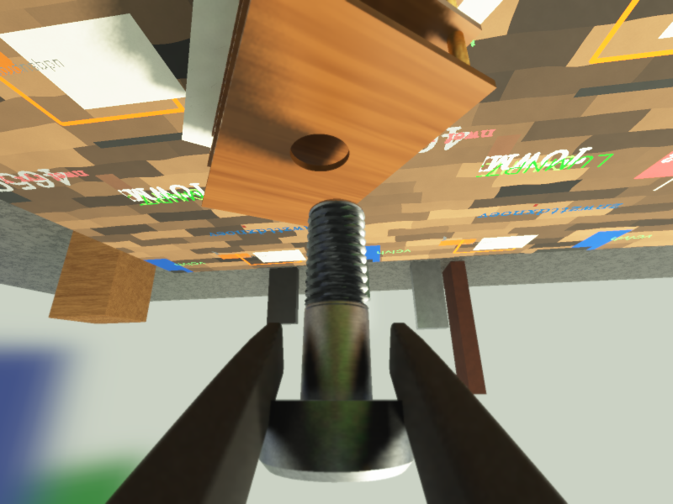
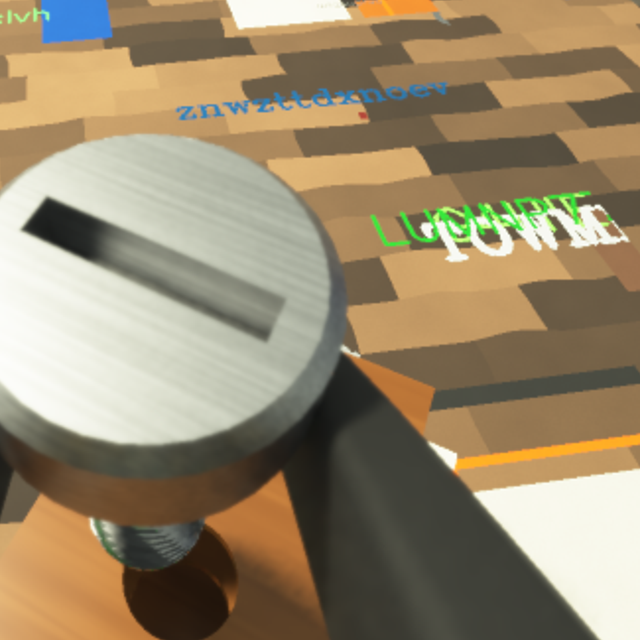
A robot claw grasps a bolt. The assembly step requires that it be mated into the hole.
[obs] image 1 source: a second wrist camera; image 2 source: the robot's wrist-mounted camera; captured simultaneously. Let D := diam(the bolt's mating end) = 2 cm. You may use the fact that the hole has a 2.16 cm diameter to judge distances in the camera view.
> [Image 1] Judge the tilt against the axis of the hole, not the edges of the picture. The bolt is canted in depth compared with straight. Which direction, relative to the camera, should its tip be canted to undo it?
Toward the camera
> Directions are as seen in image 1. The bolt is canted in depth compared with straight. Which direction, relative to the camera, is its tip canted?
Away from the camera
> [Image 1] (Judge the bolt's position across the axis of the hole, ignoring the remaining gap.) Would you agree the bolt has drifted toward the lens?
No
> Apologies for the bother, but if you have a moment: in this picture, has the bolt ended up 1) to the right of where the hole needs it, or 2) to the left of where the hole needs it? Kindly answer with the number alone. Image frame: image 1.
1
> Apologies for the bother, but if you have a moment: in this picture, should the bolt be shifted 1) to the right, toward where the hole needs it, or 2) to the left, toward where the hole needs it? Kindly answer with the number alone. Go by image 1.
2
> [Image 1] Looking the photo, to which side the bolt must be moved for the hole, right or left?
Left
